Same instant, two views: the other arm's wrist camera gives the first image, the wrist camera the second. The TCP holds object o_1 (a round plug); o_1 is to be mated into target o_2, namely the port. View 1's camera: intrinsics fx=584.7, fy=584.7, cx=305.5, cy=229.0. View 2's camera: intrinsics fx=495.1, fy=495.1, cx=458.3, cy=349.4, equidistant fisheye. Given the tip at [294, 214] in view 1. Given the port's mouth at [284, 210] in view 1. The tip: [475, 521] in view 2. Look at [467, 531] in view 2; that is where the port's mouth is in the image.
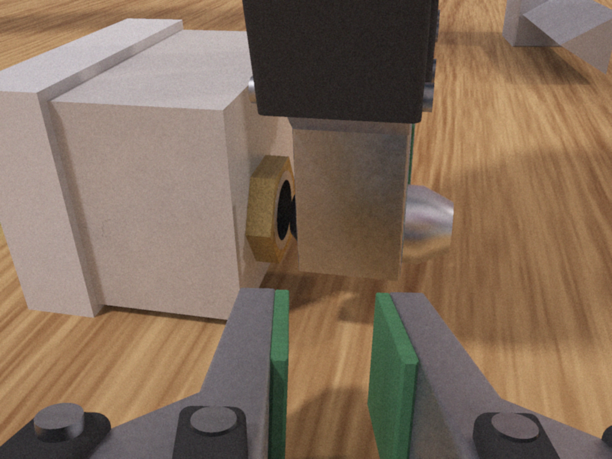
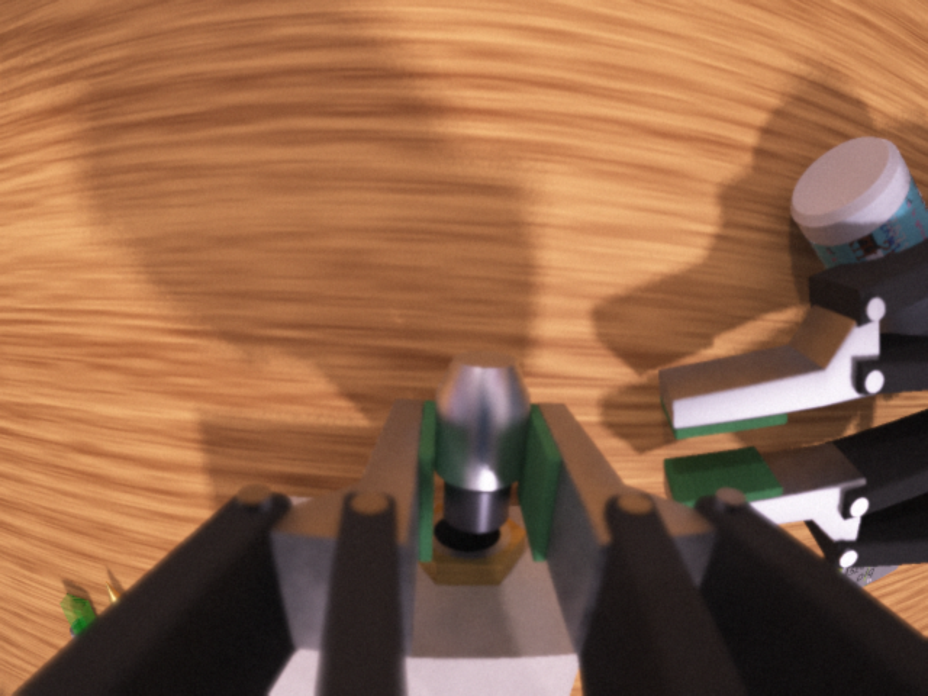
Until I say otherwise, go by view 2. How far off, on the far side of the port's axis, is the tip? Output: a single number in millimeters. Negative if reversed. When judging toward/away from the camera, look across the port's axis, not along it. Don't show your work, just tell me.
0.1
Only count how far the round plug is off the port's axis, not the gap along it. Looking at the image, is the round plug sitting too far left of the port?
No
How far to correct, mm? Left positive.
1.6 mm
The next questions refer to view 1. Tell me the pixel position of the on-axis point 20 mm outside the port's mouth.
[364, 216]
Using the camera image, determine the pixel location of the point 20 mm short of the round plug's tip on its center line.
[375, 221]
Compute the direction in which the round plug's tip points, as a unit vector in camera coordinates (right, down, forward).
[-0.98, -0.09, 0.19]
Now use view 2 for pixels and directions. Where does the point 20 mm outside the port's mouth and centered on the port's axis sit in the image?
[471, 454]
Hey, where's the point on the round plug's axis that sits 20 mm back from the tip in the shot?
[480, 441]
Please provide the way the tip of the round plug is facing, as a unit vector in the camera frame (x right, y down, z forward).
[-0.04, 0.96, 0.26]
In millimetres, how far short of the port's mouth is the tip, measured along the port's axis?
2.9 mm
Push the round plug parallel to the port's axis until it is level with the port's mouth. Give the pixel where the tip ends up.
[474, 531]
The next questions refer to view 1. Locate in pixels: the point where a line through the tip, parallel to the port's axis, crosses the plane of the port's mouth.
[282, 213]
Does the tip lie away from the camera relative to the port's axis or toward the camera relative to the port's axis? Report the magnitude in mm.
1.4 mm toward
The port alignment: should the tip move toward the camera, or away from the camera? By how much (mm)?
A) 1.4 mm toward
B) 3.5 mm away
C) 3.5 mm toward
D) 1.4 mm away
D
